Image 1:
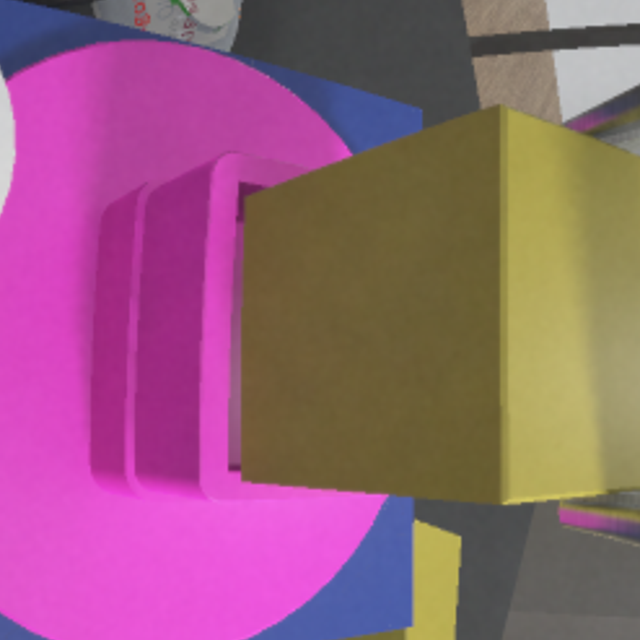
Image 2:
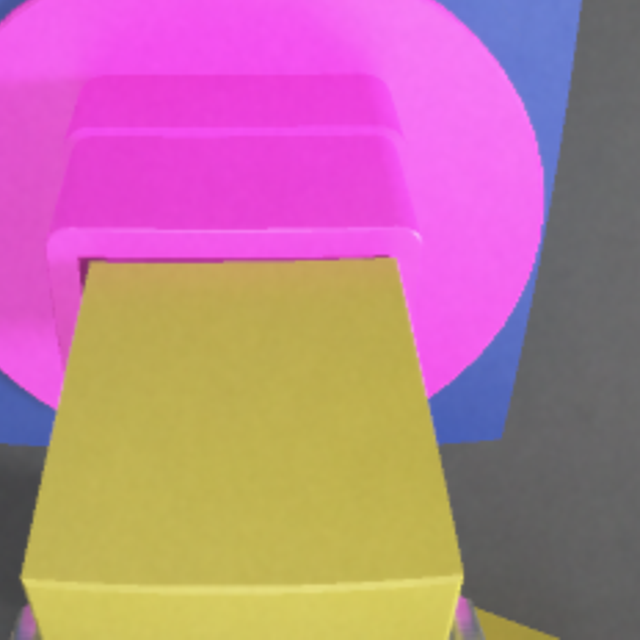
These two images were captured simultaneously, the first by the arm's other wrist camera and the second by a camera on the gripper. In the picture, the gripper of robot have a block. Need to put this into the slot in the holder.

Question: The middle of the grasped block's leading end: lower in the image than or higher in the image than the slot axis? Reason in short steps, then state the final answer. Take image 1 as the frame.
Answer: Leading end at x=352, y=345, slot at x=348, y=334
Gap along the axis ≈ 0.7 mm
Pushed straight in, it lands at x=350, y=345
Its miss has a component of 10.7 px toward the bottom of the picture
Scale that way ≈ 5.15 px/mm
Offset = 10.7 / 5.15 = 2.1 mm
=> Lower
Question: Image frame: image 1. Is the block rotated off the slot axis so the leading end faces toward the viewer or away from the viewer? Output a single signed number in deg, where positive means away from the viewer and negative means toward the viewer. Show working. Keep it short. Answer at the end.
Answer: If it were straight, the block would be seen about 36° from end-on
It's seen about 37° from end-on
Its back end leans 37 - 36 = 1° away from the viewer, so its leading end points toward the viewer
=> -1
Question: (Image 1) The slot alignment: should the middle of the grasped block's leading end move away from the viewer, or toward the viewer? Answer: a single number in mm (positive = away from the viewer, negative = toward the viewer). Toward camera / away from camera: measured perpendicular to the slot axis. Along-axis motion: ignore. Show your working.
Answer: Image 1: leading end at x=352, y=345, slot at x=348, y=334
Image 2: leading end at x=246, y=370, slot at x=235, y=370
Let g be the gap along the axis, d the offset away from image 1's camera, and s the offset downward in image 1
s ≈ 2.1 mm
In image 1 it looks 0.6 mm out along the axis: 0.59 g + 0.81 d - 0.01 s = 0.6
In image 2 it looks 0.0 mm out along the axis: 0.69 g - 0.71 d - 0.13 s = 0.0
Solving: g = 0.7 mm, d = 0.3 mm
=> -0.3
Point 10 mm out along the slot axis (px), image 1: x=379, y=330
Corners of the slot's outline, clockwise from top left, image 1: x=238, y=180, x=450, y=224, x=445, y=467, x=227, y=471
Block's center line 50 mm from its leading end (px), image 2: x=246, y=601
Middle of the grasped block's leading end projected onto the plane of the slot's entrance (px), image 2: x=246, y=368
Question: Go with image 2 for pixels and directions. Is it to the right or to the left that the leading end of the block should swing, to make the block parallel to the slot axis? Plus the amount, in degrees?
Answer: 0°
